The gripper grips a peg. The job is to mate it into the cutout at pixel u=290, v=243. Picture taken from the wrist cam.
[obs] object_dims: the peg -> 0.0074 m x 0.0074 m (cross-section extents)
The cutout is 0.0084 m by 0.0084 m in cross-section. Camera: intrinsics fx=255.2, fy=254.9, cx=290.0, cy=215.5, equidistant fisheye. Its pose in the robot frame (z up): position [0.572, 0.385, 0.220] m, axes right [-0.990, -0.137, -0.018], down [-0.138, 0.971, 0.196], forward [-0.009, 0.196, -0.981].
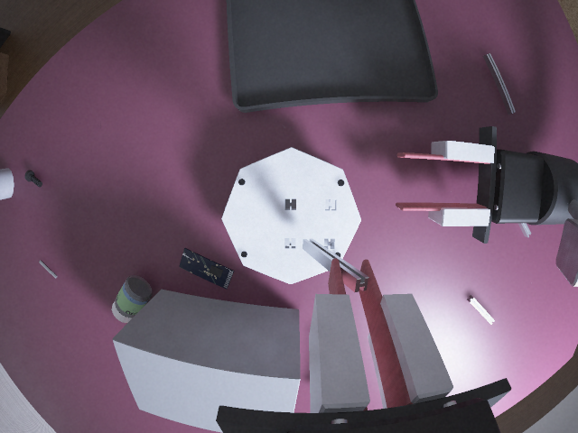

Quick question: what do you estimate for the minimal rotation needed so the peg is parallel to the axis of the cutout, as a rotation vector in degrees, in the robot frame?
[-3, 19, 0]
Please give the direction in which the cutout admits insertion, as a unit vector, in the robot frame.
[0.00, 0.00, -1.00]
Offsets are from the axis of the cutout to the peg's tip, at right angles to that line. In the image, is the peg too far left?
No
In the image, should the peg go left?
Yes
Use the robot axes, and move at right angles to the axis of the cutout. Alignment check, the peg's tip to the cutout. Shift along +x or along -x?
+x
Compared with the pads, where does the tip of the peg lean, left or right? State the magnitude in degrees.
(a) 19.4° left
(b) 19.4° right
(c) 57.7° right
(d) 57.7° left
a
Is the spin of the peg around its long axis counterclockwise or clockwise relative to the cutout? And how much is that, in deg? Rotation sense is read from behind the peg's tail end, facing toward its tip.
2.8° clockwise
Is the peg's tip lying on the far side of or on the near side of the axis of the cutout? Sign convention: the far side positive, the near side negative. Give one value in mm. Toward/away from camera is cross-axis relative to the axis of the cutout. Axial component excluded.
-2.7
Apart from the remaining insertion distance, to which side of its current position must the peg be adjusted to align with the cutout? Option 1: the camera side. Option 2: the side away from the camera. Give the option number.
2
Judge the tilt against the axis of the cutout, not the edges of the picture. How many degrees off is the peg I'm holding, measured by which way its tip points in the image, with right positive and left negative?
-19.5°
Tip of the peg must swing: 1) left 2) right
2
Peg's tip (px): (307, 243)
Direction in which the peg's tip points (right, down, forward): [-0.32, -0.19, 0.93]
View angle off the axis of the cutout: 17.5°
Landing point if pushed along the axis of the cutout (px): (306, 239)
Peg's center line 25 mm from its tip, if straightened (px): (309, 255)
